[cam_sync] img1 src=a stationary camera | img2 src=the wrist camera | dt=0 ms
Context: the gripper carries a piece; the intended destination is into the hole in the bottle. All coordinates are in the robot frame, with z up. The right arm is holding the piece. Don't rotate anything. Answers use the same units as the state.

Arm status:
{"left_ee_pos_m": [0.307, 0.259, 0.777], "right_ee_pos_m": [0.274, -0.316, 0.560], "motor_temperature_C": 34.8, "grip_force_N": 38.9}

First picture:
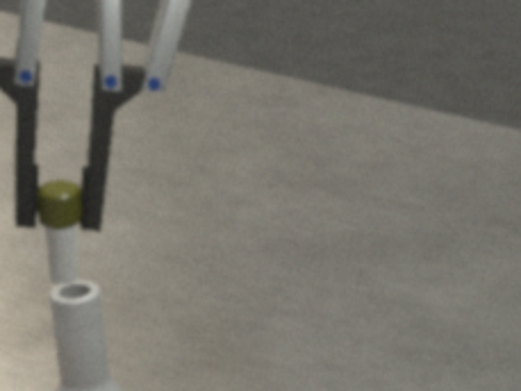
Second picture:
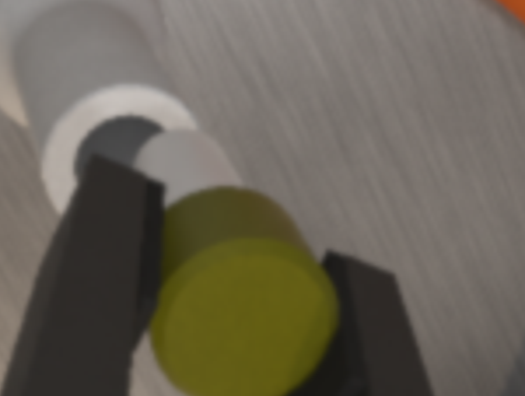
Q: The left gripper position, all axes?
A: [0.307, 0.259, 0.777]
